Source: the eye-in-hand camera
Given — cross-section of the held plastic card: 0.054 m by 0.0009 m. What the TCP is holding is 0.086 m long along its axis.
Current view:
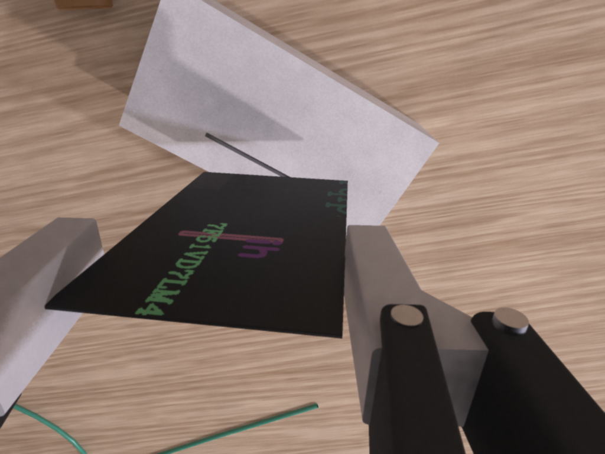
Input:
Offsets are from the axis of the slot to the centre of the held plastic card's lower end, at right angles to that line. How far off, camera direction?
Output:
3 mm too close to the camera.

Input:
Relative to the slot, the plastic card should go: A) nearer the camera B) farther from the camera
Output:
B

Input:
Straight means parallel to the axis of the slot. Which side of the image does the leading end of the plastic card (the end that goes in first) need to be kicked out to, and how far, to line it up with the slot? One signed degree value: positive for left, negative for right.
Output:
5.0°

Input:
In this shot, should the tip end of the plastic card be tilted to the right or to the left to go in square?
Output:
It should be tilted to the left.

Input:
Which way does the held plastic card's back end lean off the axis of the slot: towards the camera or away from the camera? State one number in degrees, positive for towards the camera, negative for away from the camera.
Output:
0.7

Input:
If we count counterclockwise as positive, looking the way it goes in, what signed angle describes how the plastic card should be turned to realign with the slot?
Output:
-27.4°

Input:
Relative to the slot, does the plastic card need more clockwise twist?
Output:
Yes.
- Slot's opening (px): (266, 166)
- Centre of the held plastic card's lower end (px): (274, 177)
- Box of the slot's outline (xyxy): [205, 132, 324, 198]
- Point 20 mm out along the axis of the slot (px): (260, 183)
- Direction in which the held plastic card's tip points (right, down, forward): [0.11, -0.41, 0.91]
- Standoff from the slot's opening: 17 mm
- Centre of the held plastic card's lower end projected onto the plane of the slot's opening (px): (278, 163)
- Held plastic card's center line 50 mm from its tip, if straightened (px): (255, 241)
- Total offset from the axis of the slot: 5 mm
